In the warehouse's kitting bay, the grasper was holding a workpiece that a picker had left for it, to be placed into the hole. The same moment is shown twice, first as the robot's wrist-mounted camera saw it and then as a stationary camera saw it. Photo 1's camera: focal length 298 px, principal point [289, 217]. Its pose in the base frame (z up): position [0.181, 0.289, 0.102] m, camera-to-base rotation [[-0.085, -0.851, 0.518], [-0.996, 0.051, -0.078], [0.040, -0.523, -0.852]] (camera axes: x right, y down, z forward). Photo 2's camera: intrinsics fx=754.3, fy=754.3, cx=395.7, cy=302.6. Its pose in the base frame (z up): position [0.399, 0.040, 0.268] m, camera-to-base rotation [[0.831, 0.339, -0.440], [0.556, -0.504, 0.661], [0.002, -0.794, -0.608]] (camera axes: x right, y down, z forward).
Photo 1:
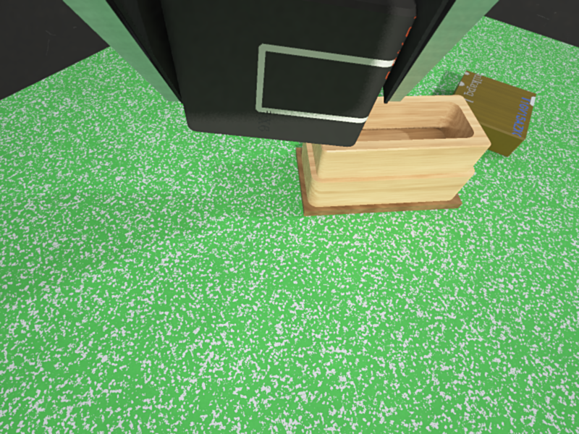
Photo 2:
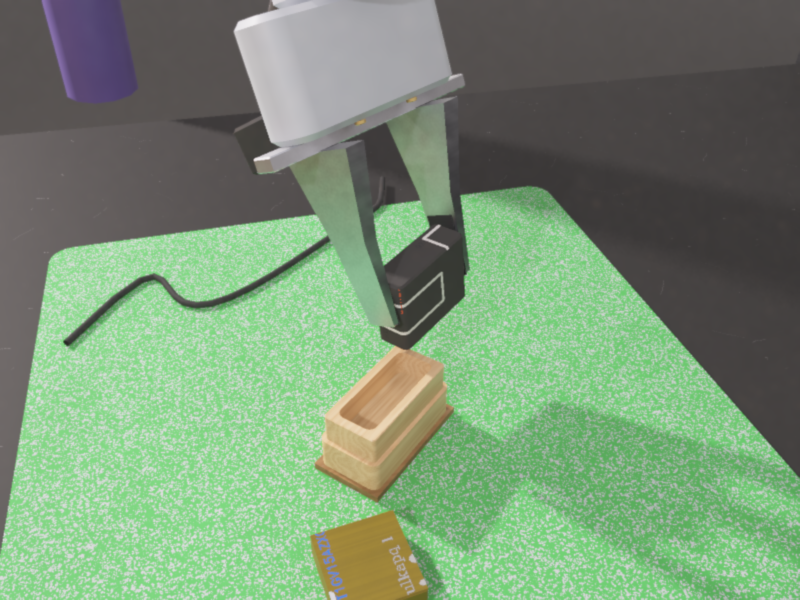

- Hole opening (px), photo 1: [398, 120]
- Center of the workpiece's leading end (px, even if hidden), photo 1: [274, 119]
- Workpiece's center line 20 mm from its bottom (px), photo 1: [282, 56]
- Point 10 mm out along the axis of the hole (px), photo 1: [409, 95]
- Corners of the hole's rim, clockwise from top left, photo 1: [324, 104], [456, 101], [477, 137], [332, 142]
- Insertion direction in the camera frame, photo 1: [-0.04, 0.52, 0.85]
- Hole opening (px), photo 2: [386, 389]
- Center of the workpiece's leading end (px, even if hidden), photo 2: [424, 316]
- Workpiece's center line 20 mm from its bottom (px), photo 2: [420, 284]
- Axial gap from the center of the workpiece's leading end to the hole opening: 8.7 mm
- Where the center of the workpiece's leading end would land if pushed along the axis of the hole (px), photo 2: [423, 330]
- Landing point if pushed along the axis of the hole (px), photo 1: [274, 140]
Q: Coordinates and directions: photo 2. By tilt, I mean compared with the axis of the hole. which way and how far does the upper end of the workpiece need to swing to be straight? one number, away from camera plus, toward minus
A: +3°
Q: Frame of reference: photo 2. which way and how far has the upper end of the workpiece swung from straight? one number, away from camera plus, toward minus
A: -3°
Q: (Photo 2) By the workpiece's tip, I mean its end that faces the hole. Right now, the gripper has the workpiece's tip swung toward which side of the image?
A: Right
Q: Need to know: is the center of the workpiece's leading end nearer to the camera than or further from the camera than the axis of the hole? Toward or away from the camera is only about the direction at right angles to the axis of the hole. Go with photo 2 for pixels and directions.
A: Further
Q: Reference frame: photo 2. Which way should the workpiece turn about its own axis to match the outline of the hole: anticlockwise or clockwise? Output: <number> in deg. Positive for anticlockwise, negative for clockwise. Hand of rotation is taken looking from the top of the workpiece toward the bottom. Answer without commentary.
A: +5
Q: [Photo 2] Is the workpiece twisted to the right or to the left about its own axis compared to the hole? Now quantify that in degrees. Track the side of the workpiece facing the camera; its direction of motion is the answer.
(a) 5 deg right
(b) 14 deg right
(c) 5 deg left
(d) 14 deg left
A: c
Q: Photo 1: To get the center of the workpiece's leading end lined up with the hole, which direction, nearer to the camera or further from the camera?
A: Further
